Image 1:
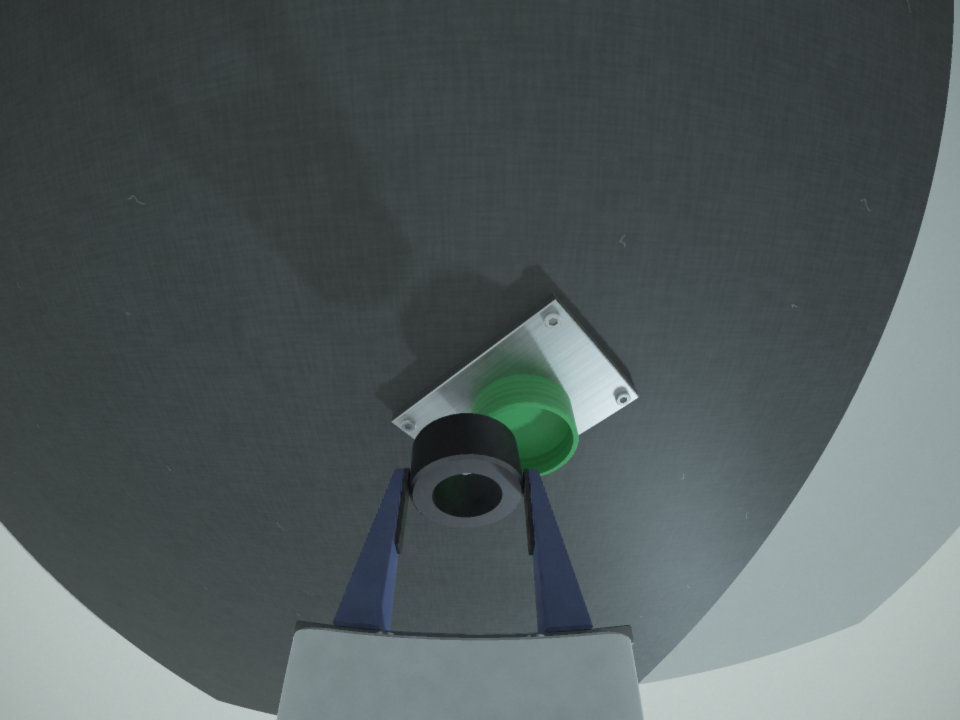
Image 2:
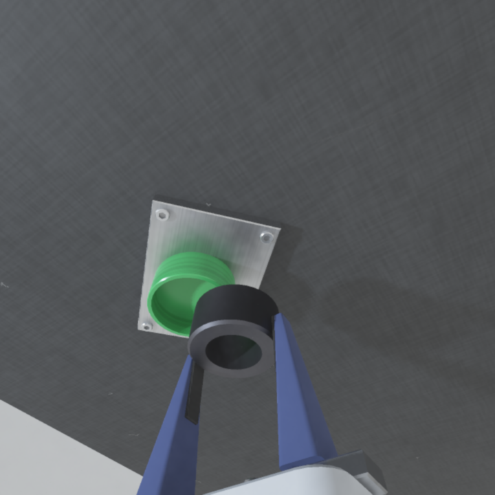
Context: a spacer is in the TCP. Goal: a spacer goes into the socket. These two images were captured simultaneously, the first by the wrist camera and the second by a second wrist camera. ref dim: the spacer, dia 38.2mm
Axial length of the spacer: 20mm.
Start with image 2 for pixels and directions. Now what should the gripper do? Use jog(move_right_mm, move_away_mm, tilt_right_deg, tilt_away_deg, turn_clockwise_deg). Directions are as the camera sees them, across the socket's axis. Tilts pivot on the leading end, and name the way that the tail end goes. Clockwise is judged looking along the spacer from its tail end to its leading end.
jog(-21.8, 9.7, 2, -3, 0)
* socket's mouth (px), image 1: (524, 444)
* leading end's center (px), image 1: (464, 452)
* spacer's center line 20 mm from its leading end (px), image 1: (467, 495)
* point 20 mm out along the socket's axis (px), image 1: (528, 483)
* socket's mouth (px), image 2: (190, 308)
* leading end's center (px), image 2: (236, 314)
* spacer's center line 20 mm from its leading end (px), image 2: (233, 352)
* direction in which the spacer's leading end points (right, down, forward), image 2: [0.04, -0.61, 0.79]
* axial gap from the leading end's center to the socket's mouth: 11 mm
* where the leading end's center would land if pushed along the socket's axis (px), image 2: (237, 298)
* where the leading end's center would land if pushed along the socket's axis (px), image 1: (465, 431)
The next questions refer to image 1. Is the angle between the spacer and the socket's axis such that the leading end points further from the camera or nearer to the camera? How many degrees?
further, 1°
